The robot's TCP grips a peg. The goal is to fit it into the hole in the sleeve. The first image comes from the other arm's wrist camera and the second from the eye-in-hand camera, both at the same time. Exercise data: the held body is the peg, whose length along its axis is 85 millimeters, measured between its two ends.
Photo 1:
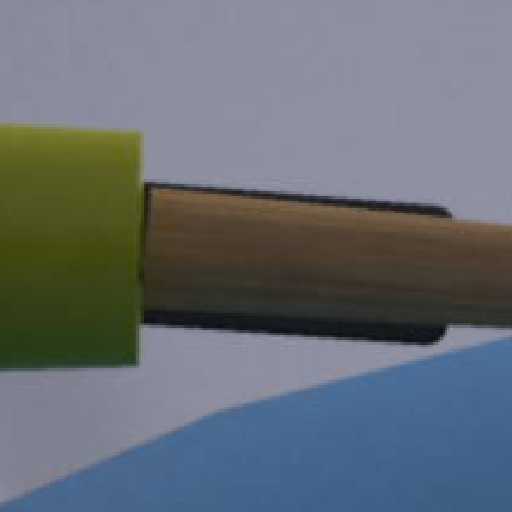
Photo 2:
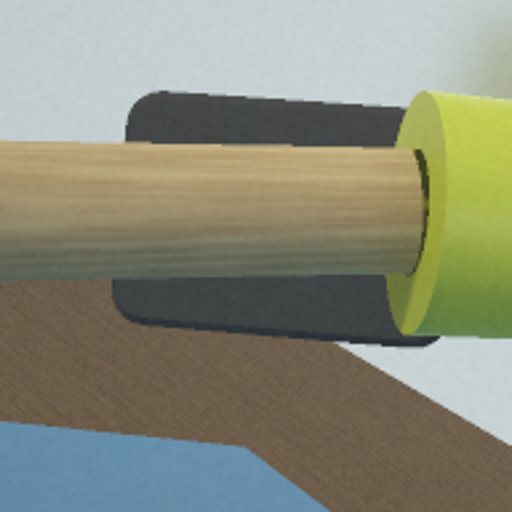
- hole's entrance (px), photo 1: (140, 249)
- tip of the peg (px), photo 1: (146, 247)
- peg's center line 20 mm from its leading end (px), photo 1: (369, 265)
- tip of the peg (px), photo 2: (406, 210)
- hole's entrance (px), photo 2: (412, 212)
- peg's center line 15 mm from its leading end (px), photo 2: (224, 210)
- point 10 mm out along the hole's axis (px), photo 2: (293, 203)
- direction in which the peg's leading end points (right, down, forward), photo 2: [0.96, 0.00, 0.28]
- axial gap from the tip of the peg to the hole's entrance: 0.5 mm
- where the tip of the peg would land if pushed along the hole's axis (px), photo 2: (412, 211)
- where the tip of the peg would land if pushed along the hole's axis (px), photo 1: (140, 247)
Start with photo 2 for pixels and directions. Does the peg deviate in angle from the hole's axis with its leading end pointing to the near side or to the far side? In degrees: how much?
0°
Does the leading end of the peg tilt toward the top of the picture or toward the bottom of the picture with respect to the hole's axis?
up
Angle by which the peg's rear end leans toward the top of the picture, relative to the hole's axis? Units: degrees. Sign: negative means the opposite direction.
-4
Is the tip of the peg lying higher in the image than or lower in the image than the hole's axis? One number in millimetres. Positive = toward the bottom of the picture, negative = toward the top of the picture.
-0.1
